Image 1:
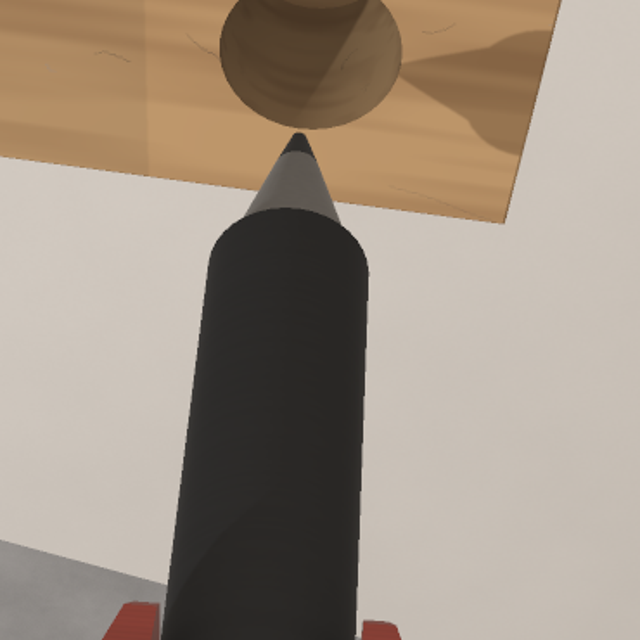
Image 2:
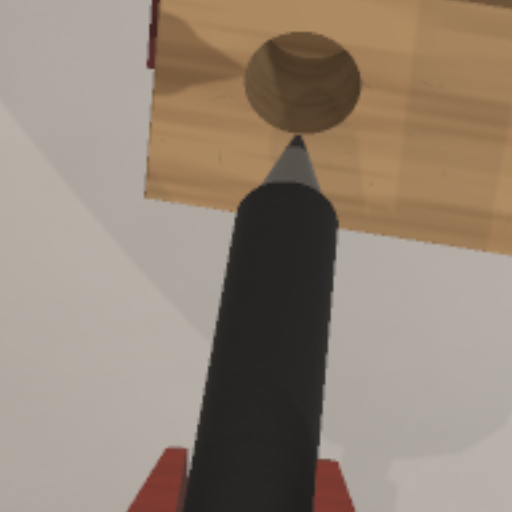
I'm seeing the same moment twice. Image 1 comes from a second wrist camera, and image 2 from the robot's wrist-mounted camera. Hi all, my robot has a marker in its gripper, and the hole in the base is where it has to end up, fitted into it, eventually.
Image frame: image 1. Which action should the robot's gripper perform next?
It's lined up and straight, so slide it straight in.
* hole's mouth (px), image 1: (310, 52)
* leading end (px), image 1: (299, 138)
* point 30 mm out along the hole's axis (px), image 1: (296, 231)
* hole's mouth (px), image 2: (302, 84)
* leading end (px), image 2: (297, 139)
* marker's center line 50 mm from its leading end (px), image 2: (267, 366)
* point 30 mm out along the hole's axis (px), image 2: (287, 196)
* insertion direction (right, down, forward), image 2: [0.10, -0.69, 0.71]
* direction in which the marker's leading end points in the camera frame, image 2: [0.10, -0.70, 0.71]
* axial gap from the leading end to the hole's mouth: 15.3 mm
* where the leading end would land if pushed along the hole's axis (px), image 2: (305, 85)
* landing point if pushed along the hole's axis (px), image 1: (306, 51)
